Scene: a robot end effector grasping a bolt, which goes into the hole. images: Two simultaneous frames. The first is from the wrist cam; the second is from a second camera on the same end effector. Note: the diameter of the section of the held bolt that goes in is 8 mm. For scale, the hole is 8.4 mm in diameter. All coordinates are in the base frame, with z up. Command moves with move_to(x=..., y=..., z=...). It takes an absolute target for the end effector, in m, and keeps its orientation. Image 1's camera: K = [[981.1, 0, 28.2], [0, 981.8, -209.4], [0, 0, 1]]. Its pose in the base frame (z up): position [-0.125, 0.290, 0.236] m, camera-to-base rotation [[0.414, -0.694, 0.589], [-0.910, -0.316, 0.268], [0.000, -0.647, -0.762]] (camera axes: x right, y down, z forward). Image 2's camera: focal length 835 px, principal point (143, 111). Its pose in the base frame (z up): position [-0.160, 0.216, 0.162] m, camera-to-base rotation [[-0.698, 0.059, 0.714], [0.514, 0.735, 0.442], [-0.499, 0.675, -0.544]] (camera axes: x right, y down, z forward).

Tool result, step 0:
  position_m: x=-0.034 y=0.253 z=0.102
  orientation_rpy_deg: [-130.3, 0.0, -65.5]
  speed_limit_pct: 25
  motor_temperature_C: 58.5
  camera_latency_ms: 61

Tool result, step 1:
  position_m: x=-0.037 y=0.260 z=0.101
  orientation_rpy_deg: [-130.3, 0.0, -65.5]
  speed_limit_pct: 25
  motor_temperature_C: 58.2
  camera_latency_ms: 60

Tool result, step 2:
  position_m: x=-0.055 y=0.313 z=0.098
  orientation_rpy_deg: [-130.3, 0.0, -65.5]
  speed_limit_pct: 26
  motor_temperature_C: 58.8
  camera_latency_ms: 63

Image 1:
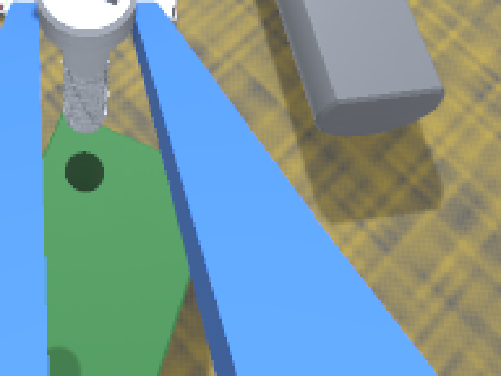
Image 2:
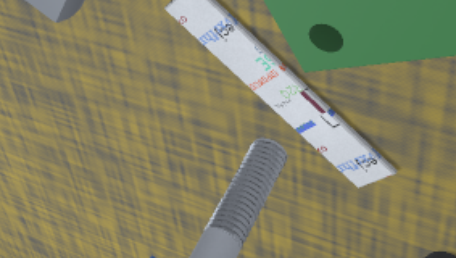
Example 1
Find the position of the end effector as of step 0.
x=-0.034 y=0.253 z=0.102
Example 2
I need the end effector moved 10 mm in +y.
move_to(x=-0.055, y=0.323, z=0.098)
